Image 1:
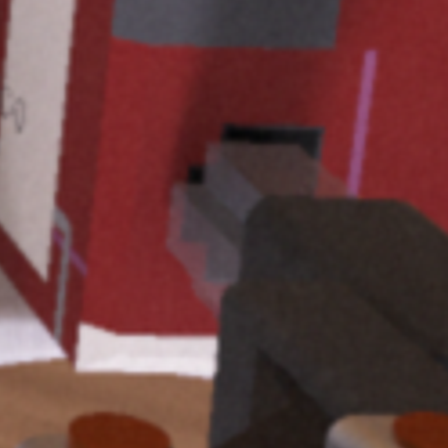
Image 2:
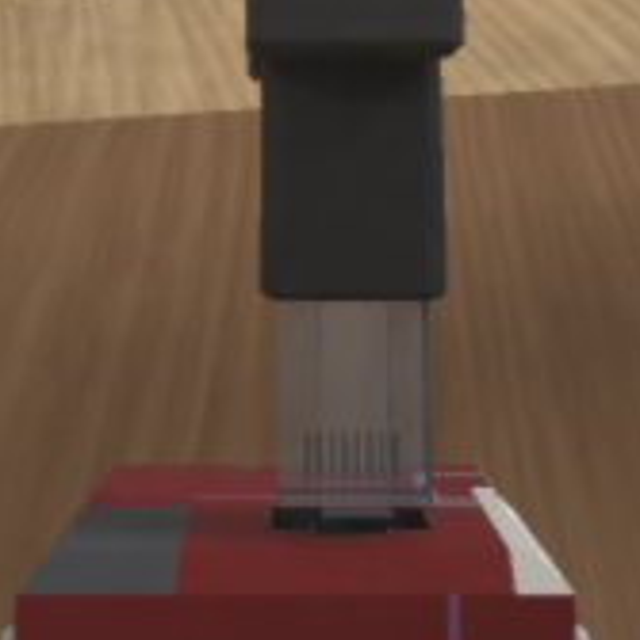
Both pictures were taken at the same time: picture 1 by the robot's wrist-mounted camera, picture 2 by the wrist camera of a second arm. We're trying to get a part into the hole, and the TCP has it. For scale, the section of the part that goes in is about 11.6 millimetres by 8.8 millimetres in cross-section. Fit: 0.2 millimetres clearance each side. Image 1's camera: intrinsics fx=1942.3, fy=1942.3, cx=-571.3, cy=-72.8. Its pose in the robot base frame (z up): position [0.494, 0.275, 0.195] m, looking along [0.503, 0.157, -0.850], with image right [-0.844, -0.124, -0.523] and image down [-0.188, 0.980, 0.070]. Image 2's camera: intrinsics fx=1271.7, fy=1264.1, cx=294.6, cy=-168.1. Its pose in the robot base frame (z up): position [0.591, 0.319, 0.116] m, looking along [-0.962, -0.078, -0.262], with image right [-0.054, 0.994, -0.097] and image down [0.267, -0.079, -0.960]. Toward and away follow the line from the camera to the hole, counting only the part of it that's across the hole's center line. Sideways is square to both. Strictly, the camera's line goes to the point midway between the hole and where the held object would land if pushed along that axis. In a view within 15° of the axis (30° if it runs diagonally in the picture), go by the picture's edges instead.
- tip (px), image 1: (243, 216)
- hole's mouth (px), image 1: (263, 204)
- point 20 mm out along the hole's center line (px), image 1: (391, 311)
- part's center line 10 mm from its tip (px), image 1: (293, 266)
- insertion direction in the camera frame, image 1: [0.00, -0.21, 0.98]
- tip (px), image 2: (353, 498)
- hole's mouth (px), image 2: (348, 517)
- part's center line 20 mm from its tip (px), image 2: (350, 226)
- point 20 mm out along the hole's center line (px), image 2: (345, 247)
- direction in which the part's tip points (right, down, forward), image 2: [0.00, 0.97, -0.23]
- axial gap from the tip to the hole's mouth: 1.8 mm
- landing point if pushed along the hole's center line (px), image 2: (353, 523)
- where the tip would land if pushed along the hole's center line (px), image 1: (233, 208)
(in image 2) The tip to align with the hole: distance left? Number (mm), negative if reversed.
+0.4
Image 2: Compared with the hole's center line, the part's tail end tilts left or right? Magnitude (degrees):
0 degrees
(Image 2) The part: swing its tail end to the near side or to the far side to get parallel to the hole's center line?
far side
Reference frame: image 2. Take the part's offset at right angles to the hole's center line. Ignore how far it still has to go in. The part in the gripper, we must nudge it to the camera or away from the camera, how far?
Away from the camera, 2.2 mm.
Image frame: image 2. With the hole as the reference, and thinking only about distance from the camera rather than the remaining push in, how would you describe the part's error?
Closer to the camera than the target
